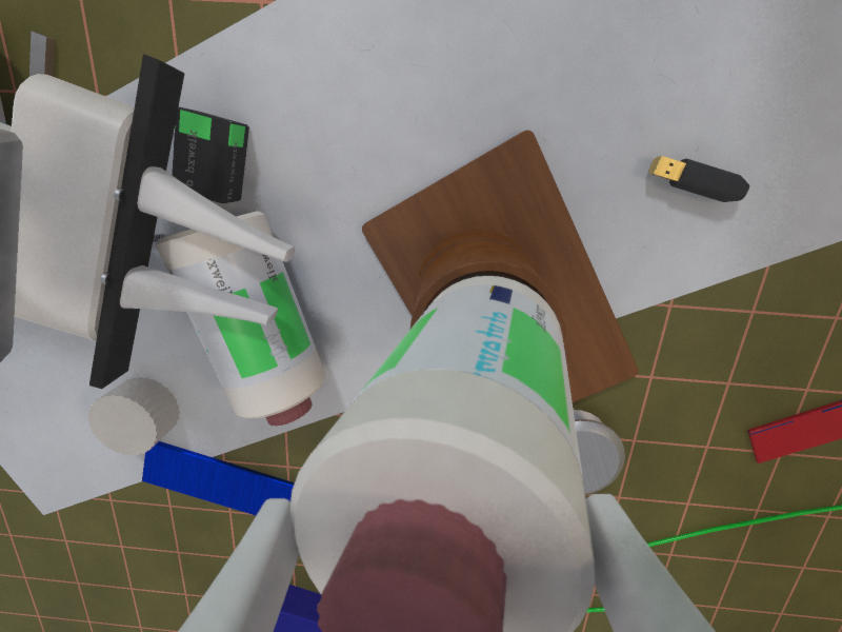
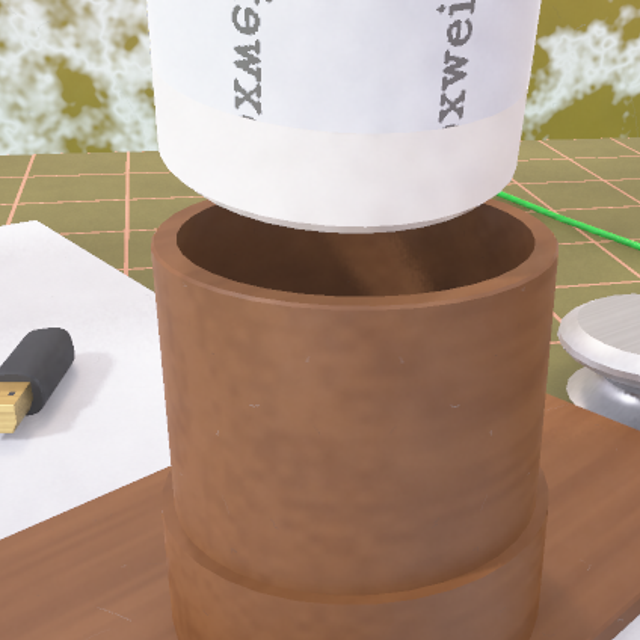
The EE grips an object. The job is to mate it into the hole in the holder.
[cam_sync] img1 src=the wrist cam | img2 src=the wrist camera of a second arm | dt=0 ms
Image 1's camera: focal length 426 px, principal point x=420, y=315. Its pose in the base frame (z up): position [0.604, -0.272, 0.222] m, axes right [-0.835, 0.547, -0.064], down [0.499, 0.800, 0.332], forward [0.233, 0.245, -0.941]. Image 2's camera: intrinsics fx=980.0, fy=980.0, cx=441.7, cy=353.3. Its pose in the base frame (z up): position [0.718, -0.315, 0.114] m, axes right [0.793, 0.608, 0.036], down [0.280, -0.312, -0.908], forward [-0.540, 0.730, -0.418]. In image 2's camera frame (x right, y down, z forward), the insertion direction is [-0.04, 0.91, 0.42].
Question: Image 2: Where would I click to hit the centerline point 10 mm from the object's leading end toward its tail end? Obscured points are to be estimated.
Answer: x=343, y=87

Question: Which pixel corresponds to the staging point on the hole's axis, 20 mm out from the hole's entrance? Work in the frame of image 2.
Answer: x=358, y=93

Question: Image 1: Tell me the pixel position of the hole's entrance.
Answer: x=486, y=337

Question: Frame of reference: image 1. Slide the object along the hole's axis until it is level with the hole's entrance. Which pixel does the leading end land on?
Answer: x=486, y=331

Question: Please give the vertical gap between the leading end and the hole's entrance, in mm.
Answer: 11.4

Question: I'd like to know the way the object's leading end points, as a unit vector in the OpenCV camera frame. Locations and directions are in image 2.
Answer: [-0.09, 0.81, 0.57]

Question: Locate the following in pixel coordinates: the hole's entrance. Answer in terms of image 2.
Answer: x=358, y=232

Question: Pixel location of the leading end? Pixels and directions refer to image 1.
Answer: x=489, y=342

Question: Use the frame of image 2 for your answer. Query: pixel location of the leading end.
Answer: x=340, y=155

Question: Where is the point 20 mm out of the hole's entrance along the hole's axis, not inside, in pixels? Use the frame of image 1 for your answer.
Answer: x=491, y=359

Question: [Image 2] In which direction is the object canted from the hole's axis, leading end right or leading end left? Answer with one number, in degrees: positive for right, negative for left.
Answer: -2

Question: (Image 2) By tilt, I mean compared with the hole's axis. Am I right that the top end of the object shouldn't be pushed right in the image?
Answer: Yes

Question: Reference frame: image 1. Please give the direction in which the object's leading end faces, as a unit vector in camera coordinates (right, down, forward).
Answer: [0.25, -0.32, 0.91]

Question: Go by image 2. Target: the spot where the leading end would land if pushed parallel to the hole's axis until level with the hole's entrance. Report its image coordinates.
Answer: x=341, y=233

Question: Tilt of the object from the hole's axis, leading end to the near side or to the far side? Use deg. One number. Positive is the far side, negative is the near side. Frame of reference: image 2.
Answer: 11

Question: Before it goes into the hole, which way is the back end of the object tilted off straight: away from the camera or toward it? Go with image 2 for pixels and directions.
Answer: The back end is tilted 11° toward the camera.
